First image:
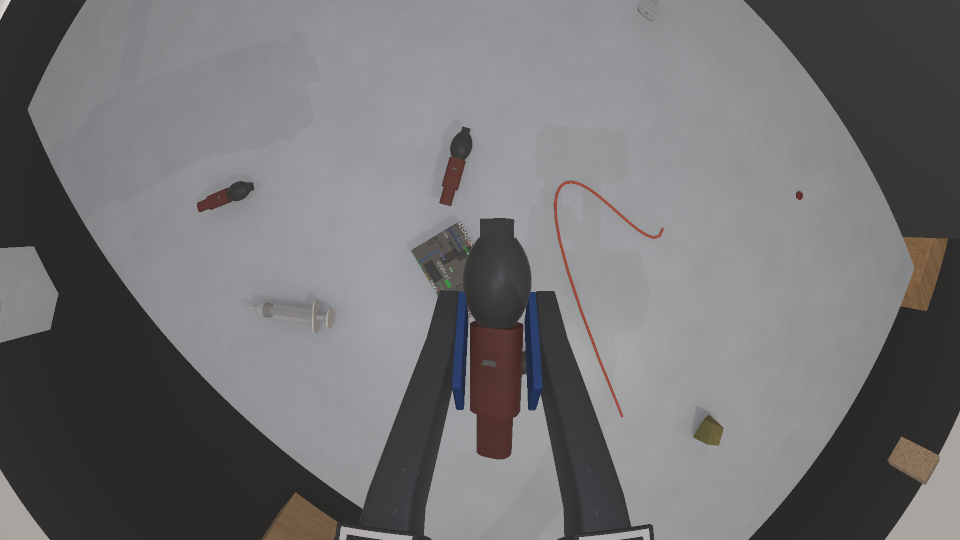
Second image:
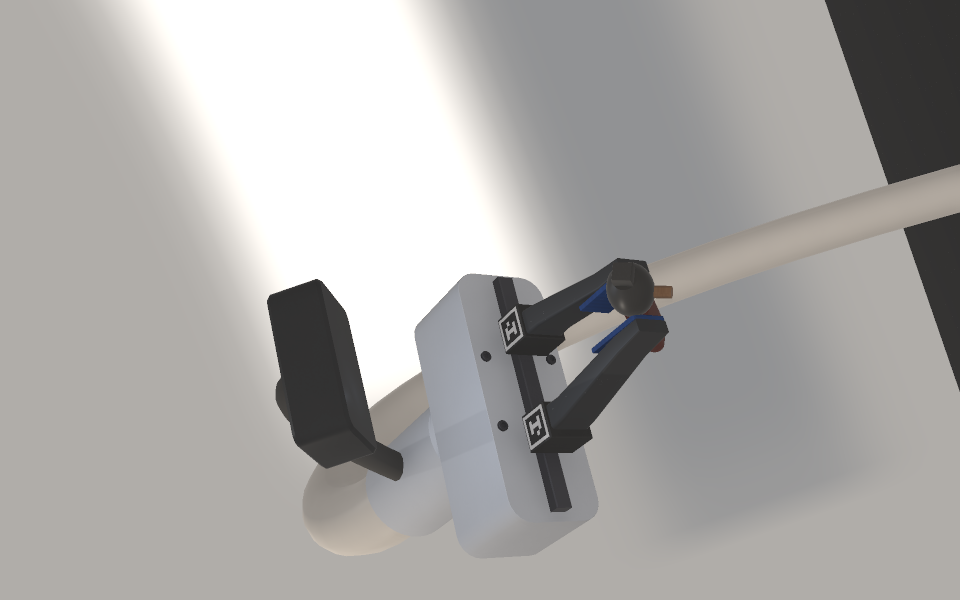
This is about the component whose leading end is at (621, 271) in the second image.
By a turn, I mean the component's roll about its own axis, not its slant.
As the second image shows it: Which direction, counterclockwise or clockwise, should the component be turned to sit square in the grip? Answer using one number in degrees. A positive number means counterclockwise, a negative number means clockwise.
+21.5

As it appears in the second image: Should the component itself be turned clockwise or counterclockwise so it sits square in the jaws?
Counterclockwise

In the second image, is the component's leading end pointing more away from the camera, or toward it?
Toward
